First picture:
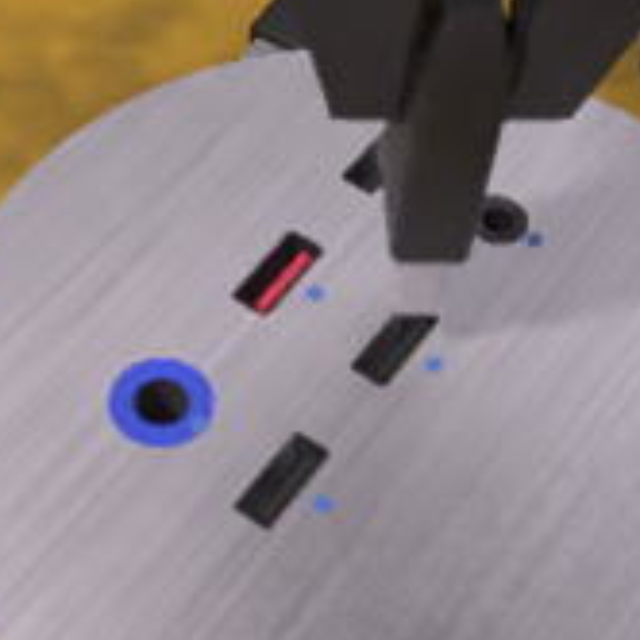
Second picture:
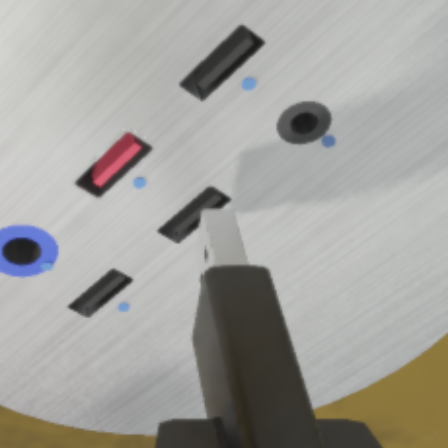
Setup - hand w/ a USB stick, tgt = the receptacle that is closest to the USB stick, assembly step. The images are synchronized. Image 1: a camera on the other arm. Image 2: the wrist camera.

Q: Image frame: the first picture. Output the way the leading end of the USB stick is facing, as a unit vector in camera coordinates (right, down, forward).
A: [-0.05, 0.54, 0.84]
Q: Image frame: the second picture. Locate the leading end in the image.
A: (212, 238)
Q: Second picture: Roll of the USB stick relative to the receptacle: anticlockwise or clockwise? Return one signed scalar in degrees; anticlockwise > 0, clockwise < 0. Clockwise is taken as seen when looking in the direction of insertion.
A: 37.5
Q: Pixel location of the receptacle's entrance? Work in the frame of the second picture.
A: (193, 215)
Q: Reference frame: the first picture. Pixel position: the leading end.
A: (409, 272)
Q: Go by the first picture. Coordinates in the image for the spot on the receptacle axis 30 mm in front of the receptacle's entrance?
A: (427, 175)
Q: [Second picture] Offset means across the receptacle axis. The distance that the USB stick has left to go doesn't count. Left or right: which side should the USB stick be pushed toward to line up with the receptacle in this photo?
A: left
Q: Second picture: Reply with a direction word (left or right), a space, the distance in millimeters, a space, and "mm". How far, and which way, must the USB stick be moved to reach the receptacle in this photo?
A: left 2.0 mm
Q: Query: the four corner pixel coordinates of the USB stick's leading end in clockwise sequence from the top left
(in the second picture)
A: (202, 208), (233, 208), (222, 266), (192, 266)
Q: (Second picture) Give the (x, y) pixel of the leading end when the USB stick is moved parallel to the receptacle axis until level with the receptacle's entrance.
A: (202, 198)
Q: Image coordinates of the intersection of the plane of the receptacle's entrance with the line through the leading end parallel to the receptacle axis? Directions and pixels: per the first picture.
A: (401, 316)
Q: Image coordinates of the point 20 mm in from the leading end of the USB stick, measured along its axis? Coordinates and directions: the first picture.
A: (433, 158)
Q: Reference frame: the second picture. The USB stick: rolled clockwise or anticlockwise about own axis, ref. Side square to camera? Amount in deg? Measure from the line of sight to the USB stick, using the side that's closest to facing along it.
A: clockwise, 16.8°
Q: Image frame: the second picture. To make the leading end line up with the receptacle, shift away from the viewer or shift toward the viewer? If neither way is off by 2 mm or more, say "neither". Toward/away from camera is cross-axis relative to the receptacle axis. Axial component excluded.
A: away
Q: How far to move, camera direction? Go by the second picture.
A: 3.3 mm away from the camera.
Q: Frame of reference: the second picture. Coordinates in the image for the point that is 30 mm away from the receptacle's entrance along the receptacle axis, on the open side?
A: (230, 379)
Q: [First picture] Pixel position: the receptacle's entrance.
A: (395, 342)
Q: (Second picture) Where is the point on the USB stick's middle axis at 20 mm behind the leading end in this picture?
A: (241, 354)
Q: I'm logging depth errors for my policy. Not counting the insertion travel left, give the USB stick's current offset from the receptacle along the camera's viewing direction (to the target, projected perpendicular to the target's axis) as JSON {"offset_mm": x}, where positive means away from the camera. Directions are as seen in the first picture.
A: {"offset_mm": 3.8}
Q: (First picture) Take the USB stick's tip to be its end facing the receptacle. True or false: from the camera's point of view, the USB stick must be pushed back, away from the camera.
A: False
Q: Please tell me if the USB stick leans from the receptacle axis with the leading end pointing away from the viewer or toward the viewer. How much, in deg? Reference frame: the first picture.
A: away, 0.8°
